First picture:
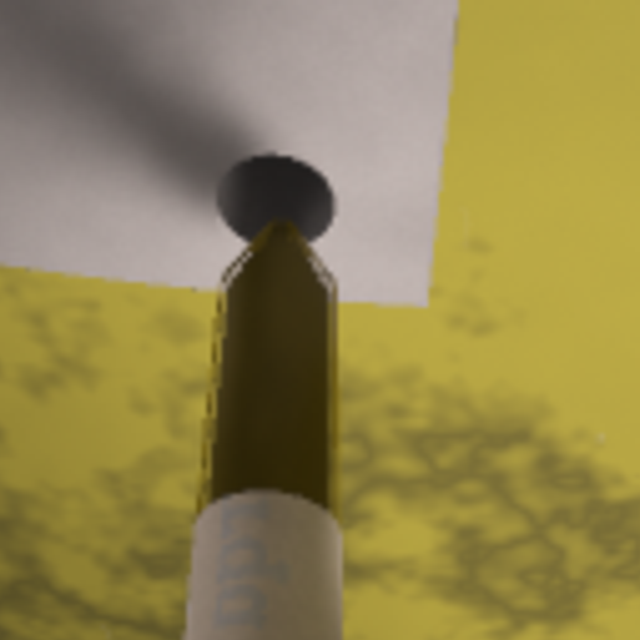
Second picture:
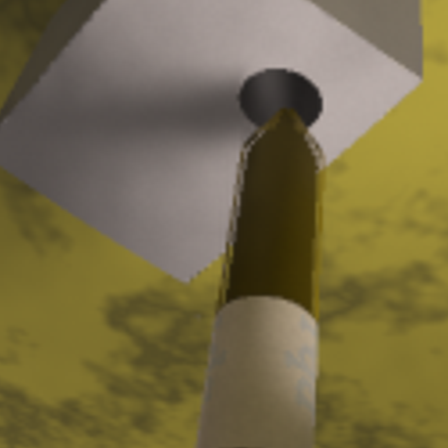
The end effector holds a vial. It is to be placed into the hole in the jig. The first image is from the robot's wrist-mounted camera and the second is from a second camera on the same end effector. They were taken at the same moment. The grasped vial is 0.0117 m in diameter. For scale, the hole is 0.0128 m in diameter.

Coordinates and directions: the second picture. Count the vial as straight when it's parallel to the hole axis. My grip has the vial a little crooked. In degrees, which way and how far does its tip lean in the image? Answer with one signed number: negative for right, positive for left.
2.0°
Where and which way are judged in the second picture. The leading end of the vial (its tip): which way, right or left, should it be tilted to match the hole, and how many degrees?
Right, 2.0°
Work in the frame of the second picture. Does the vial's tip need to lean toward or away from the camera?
It needs to lean toward the camera.
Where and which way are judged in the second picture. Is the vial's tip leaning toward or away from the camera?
It's leaning away from the camera.
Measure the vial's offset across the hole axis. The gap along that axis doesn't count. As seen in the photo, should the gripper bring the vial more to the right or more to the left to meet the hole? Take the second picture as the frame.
It should bring it more to the left.
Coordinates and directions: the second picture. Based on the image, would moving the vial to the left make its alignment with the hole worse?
No
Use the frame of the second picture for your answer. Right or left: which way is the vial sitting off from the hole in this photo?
right
